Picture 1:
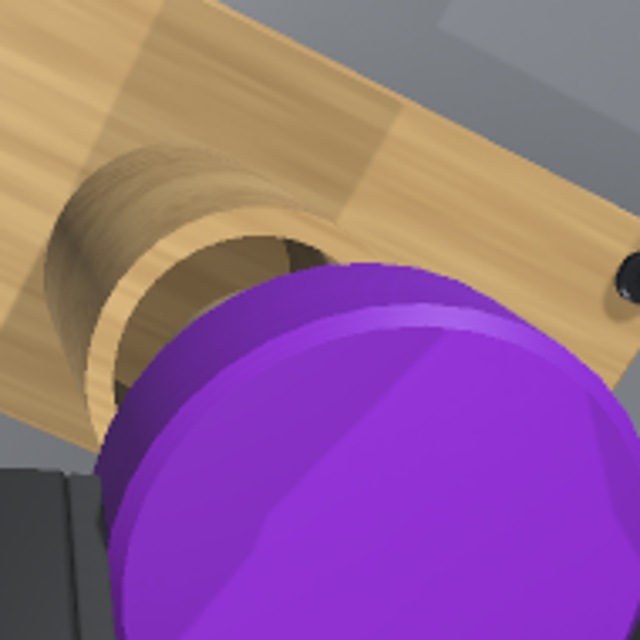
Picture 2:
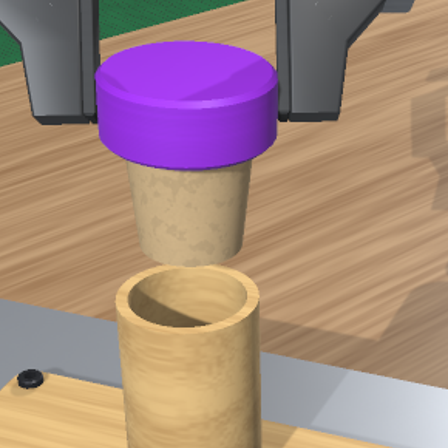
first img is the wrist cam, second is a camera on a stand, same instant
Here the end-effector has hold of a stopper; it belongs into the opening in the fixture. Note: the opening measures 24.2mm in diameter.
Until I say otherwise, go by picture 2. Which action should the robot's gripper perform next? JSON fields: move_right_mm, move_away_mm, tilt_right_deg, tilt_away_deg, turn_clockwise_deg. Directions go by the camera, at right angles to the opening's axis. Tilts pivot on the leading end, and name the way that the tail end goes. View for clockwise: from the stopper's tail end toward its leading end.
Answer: {"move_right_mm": -1.3, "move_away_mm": 0.4, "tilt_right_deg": -1, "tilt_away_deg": 0, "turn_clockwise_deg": 0}
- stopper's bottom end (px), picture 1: (265, 410)
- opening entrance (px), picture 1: (248, 374)
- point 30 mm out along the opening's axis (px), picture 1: (336, 485)
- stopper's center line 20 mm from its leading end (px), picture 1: (322, 495)
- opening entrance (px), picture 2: (187, 296)
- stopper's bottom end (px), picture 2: (191, 242)
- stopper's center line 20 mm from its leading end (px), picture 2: (189, 149)
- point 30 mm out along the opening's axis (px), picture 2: (180, 160)
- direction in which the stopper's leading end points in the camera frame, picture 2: [-0.05, 0.85, 0.53]
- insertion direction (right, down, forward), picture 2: [-0.03, 0.84, 0.54]
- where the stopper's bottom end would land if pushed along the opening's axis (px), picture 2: (194, 297)
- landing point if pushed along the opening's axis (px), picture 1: (234, 370)
